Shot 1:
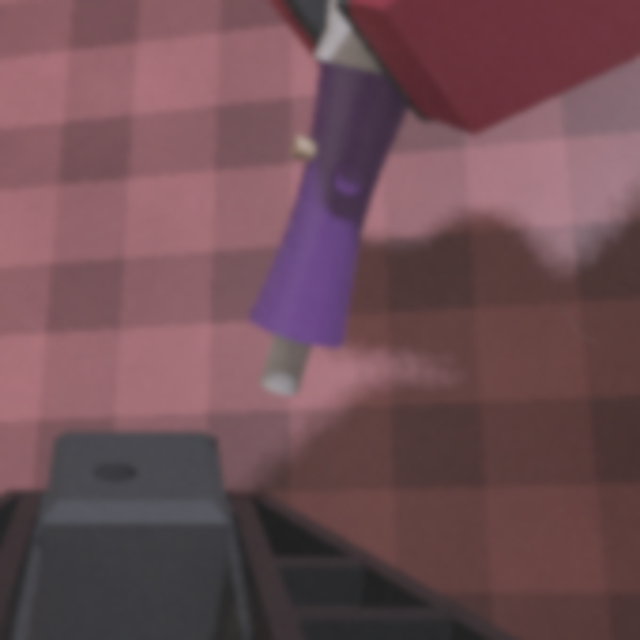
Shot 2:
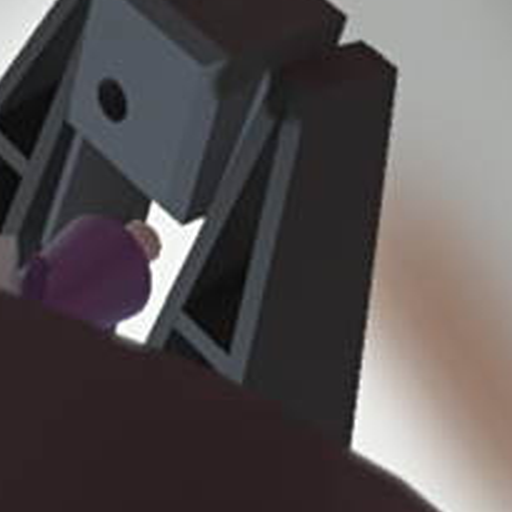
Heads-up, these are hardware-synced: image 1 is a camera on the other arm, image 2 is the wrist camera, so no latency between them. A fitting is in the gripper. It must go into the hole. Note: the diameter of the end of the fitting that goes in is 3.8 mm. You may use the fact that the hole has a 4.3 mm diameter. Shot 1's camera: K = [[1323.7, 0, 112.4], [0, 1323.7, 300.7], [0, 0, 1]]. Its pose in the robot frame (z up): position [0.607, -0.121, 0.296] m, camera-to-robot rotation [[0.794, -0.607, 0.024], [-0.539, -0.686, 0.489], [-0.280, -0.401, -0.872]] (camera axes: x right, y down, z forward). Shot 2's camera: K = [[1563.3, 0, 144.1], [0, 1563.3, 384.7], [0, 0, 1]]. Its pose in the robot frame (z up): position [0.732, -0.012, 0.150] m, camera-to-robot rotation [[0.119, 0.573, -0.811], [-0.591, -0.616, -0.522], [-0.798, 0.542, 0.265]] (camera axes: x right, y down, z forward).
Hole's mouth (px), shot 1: [114, 472]
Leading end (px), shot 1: [278, 388]
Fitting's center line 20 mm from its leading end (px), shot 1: [337, 185]
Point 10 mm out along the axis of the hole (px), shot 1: [114, 376]
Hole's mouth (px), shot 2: [112, 100]
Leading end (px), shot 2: [143, 241]
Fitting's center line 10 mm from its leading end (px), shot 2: [75, 288]
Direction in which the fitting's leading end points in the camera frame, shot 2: [0.55, -0.44, 0.71]
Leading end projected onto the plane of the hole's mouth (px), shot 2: [221, 208]
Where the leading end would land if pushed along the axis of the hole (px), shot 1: [275, 476]
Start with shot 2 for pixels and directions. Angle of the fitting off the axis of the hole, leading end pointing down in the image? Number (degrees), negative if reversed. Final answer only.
-7
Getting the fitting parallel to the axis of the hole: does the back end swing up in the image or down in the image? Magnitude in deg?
7° up
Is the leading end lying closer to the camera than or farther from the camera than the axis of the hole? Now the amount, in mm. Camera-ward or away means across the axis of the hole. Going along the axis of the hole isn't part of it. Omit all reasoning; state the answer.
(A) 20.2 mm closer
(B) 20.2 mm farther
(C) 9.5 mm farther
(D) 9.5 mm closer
D
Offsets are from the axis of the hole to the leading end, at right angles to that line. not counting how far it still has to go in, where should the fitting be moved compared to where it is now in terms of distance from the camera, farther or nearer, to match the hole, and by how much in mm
farther, 9.5 mm
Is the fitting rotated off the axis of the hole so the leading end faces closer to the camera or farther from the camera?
Farther
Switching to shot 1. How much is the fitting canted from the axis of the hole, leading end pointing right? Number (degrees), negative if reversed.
-14
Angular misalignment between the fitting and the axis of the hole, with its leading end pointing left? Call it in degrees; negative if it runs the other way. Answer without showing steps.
14
